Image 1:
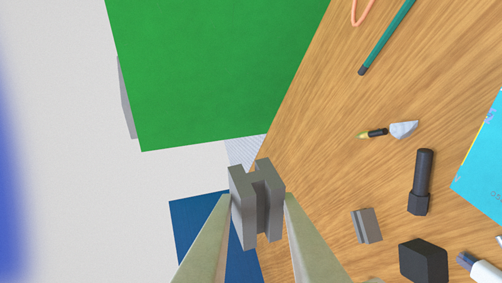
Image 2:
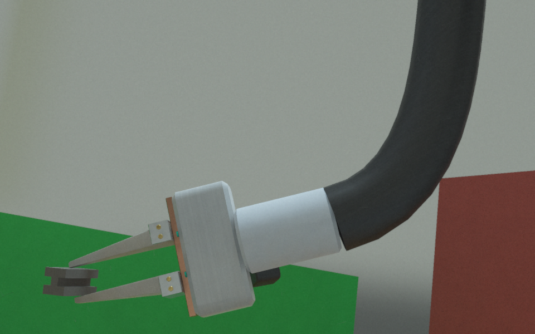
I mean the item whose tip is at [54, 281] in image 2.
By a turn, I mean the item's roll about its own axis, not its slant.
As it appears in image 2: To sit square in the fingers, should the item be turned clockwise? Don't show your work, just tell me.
no
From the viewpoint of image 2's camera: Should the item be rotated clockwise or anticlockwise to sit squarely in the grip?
anticlockwise
